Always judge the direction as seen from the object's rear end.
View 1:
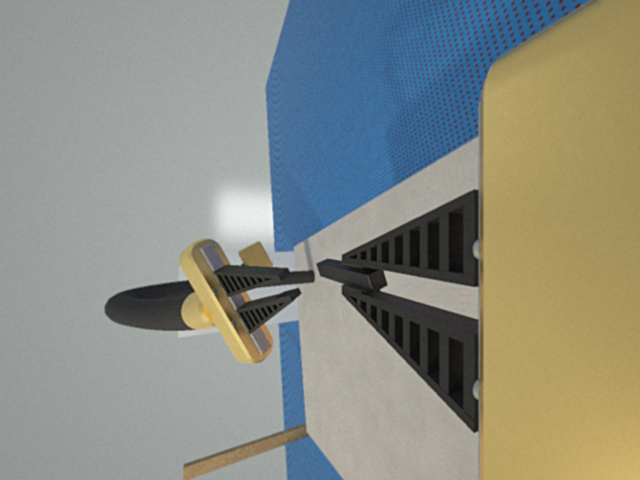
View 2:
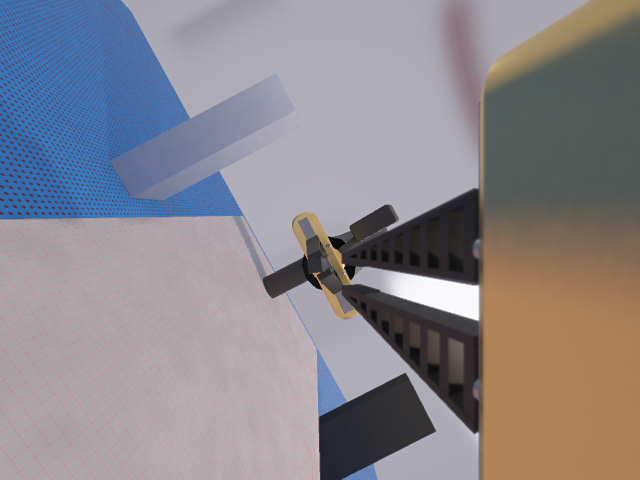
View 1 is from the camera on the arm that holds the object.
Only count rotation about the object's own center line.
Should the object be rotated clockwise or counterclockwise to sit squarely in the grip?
Clockwise
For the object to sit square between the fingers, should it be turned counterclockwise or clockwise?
Clockwise
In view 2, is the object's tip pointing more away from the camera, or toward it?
Toward
